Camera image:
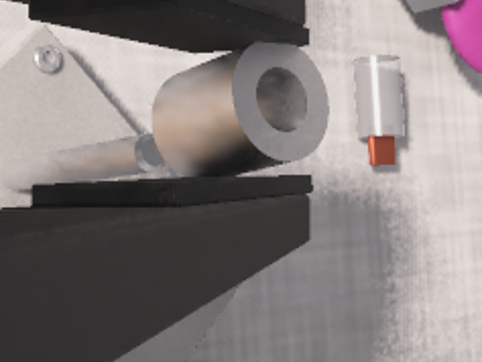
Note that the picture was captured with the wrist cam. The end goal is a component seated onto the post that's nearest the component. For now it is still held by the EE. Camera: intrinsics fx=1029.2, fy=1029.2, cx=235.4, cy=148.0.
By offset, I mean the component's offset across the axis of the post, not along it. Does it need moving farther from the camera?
Yes.

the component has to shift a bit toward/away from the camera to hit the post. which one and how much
away, 1 mm

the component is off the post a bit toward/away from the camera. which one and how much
toward, 1 mm

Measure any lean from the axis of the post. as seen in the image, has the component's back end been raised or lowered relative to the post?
it's been raised.

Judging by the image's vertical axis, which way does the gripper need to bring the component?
Down
